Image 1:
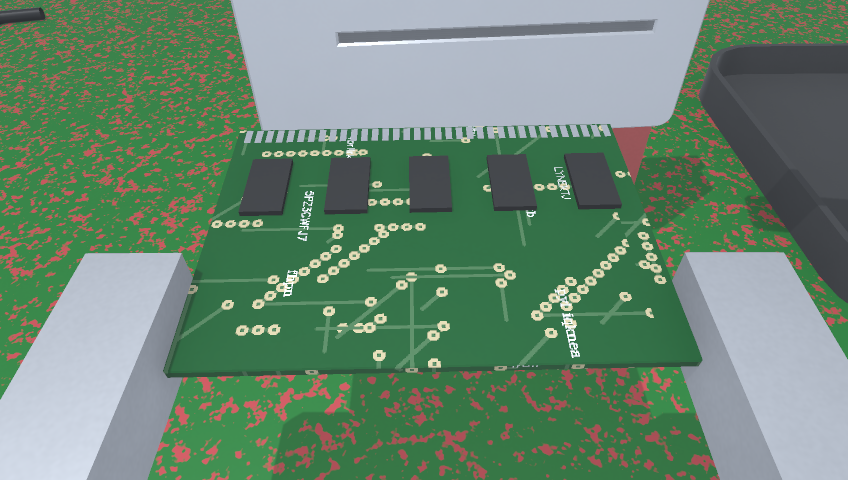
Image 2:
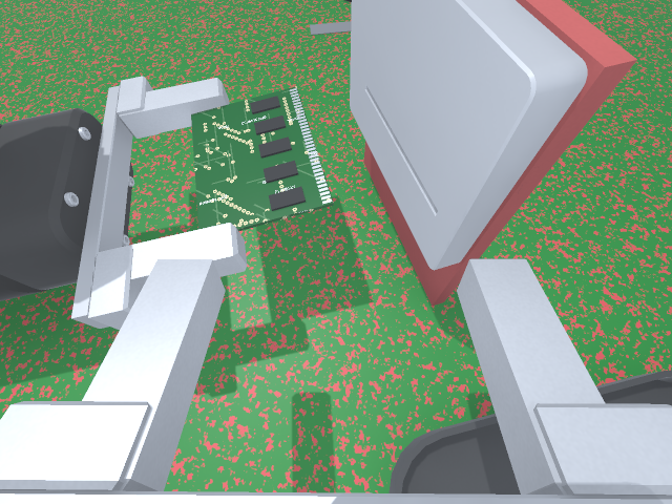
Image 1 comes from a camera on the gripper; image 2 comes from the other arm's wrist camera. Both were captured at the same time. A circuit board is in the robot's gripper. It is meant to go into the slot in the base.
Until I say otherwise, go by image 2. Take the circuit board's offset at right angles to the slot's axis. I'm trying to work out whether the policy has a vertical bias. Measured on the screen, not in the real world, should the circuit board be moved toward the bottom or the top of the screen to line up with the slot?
Bottom
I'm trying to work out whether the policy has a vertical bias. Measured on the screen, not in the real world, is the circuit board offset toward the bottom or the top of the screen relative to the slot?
Top
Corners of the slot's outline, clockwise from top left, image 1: (341, 34), (652, 21), (649, 31), (342, 44)
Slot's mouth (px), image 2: (396, 141)
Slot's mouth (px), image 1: (498, 32)
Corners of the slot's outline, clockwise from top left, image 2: (366, 85), (435, 208), (434, 212), (365, 90)
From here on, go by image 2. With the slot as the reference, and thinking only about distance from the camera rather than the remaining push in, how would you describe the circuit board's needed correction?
Closer to the camera
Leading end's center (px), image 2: (313, 138)
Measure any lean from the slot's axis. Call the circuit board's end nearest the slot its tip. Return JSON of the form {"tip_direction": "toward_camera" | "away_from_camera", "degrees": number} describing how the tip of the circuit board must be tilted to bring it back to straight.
{"tip_direction": "away_from_camera", "degrees": 6}
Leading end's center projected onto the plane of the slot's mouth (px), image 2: (378, 123)
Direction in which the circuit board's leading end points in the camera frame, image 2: [0.96, -0.27, 0.02]
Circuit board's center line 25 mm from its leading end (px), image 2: (256, 154)
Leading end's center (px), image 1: (425, 130)
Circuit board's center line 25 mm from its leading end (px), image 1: (428, 223)
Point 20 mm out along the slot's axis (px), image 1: (514, 73)
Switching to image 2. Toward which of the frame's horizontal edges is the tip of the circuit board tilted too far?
Toward the top edge
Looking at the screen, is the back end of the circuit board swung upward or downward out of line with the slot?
downward
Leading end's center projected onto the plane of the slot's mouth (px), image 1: (416, 61)
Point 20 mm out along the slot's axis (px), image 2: (348, 153)
